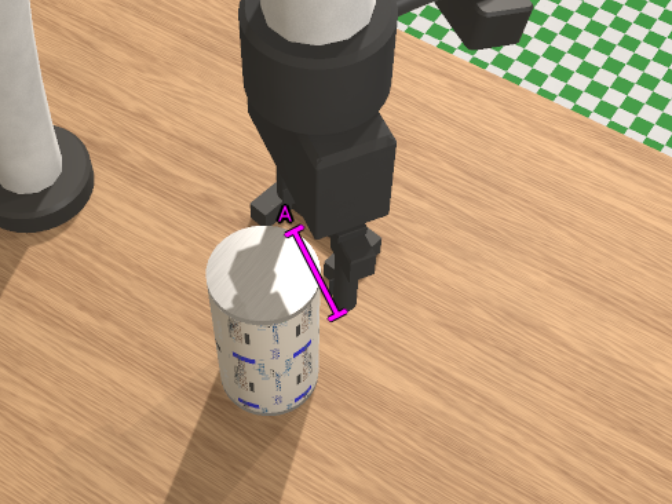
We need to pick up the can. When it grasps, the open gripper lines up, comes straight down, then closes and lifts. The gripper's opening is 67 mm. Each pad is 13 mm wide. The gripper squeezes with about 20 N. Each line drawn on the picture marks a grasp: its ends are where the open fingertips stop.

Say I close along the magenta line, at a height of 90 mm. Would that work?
No.
